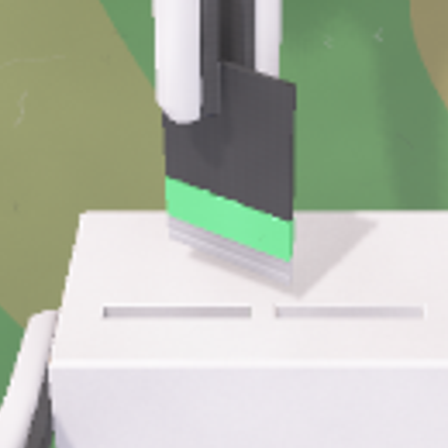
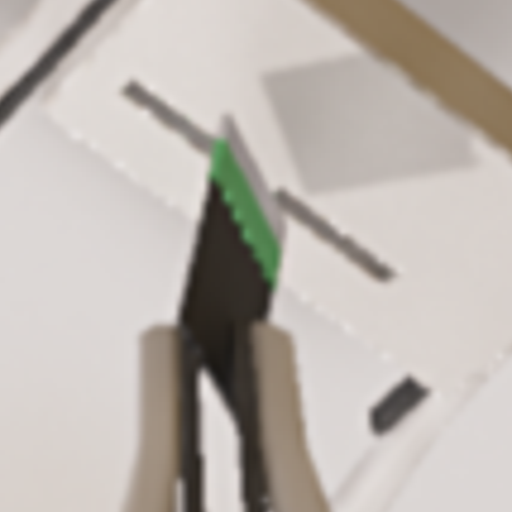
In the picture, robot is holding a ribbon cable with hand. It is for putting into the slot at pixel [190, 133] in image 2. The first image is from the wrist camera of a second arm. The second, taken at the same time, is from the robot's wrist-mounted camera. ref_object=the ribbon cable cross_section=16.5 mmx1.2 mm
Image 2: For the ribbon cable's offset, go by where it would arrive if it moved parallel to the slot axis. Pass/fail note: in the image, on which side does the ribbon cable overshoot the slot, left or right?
Right
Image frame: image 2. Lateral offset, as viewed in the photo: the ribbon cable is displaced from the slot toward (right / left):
Right
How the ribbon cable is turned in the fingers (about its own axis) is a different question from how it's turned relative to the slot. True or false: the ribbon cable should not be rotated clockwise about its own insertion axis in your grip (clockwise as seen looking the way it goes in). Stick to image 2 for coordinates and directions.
False
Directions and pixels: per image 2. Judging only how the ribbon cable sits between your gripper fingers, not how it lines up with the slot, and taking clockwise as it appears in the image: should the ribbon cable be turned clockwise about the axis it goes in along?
Yes
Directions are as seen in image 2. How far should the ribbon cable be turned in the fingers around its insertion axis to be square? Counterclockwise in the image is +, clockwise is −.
-24°
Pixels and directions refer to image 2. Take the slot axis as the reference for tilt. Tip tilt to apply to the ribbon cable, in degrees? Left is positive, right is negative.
+5°
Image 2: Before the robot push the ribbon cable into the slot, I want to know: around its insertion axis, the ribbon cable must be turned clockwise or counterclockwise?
Counterclockwise
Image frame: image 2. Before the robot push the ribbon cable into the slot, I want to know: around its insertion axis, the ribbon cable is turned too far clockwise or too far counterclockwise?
Too far clockwise
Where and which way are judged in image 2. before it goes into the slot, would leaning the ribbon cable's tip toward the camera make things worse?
yes
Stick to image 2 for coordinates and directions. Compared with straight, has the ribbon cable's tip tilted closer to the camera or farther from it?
Closer to the camera.
